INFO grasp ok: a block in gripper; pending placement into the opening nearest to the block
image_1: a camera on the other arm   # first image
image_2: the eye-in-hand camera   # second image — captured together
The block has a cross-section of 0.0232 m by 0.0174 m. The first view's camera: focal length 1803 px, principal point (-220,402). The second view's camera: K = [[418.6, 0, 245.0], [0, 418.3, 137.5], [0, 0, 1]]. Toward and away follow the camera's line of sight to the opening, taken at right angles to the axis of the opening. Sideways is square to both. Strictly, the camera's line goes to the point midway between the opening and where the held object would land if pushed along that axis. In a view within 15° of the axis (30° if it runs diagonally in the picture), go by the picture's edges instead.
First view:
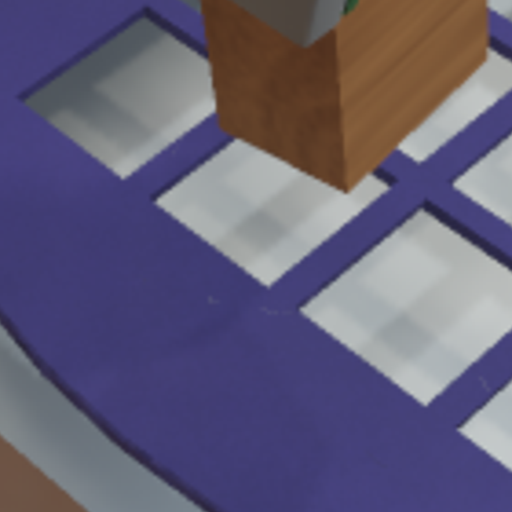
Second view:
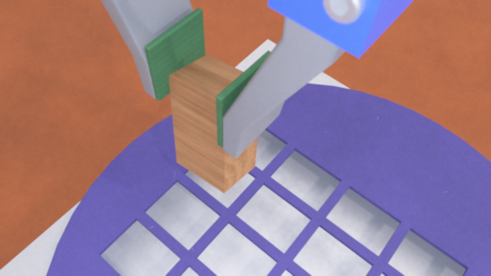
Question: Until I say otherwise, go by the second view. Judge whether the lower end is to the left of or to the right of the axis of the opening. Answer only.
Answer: Left
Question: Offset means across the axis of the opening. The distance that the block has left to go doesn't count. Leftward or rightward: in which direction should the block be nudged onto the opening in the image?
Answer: Rightward
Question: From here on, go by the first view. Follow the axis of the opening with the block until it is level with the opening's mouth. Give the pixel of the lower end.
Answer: (316,200)
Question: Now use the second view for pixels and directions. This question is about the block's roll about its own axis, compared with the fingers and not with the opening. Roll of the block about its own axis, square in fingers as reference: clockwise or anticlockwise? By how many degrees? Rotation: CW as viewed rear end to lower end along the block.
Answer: 1.1° clockwise
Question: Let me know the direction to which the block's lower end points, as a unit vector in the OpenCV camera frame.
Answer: [-0.04, 0.75, 0.66]
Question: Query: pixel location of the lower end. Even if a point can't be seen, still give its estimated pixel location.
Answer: (216,165)
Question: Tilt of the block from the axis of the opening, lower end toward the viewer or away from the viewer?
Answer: Toward
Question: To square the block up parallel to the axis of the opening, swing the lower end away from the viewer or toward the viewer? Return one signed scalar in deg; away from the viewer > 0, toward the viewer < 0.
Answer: 15.7
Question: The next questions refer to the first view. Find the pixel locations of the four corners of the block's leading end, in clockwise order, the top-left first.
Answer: (225,131), (356,9), (481,64), (346,193)
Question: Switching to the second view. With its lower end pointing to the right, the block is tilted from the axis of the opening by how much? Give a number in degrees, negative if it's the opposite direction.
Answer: -1.1
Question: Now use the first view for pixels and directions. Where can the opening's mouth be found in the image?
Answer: (274,188)
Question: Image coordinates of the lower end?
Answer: (351,98)
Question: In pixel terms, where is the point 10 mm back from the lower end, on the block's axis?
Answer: (347,31)
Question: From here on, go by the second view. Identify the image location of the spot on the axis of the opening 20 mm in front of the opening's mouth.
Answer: (219,149)
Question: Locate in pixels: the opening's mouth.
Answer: (220,175)
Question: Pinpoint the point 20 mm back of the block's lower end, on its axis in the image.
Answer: (215,123)
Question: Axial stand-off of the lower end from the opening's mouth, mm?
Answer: 17.1 mm
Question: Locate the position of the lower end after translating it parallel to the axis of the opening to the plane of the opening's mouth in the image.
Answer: (216,185)
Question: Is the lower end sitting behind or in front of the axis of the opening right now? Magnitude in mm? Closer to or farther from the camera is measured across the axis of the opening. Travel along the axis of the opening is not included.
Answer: 4.9 mm in front
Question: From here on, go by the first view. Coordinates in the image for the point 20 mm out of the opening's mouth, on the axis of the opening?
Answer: (311,67)
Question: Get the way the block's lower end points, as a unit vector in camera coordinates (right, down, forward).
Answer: [0.29, 0.58, 0.76]
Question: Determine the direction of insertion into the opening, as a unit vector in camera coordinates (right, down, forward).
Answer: [0.02, 0.56, 0.83]
